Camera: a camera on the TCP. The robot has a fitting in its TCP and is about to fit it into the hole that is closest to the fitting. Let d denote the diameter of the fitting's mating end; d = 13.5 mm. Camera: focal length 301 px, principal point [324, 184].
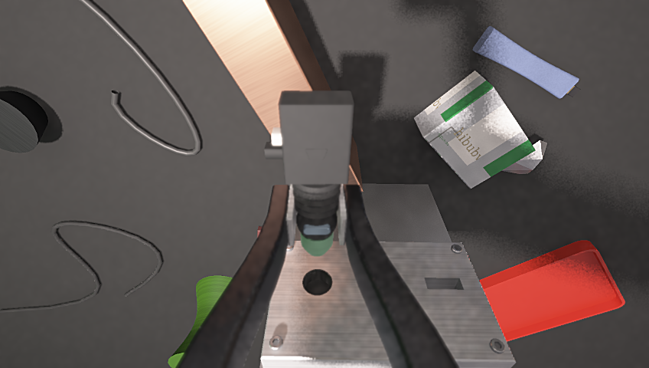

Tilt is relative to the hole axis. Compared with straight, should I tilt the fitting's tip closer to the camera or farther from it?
Farther from the camera.
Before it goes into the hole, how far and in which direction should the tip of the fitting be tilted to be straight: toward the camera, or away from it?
2° away from the camera
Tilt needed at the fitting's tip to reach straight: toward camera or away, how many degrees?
Away, 2°
